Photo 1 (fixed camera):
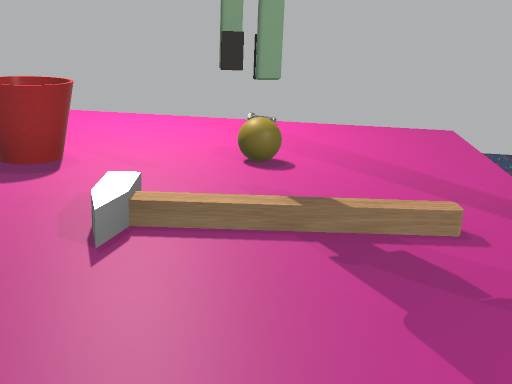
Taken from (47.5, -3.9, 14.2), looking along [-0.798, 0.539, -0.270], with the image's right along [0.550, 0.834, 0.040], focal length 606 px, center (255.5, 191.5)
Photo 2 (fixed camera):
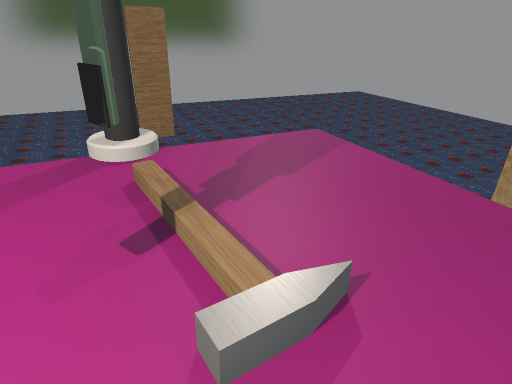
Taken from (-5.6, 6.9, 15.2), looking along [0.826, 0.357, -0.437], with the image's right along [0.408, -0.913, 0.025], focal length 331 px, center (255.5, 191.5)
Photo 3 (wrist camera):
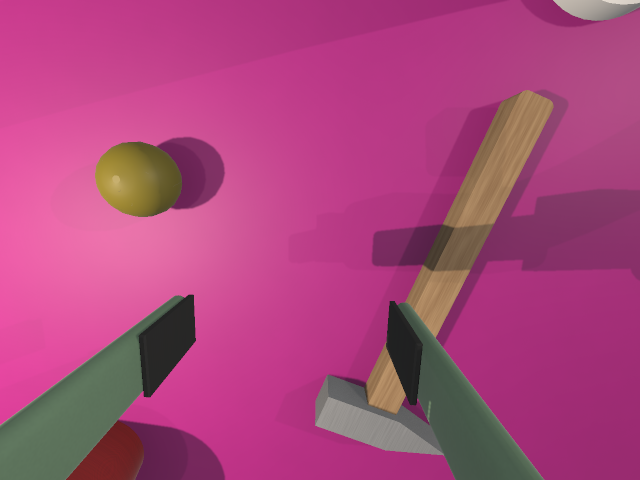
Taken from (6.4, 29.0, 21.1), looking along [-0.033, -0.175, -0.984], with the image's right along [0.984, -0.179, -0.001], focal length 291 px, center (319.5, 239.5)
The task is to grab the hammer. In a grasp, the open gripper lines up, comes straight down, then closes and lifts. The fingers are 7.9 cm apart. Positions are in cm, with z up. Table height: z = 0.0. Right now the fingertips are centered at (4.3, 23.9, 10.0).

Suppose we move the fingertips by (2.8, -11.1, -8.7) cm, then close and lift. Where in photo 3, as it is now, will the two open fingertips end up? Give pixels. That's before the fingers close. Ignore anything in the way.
(315, 394) and (417, 397)

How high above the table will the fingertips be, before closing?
1.3 cm

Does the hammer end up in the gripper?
Yes.

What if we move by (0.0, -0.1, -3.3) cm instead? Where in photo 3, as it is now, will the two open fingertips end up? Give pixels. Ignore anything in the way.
(222, 292) and (373, 296)
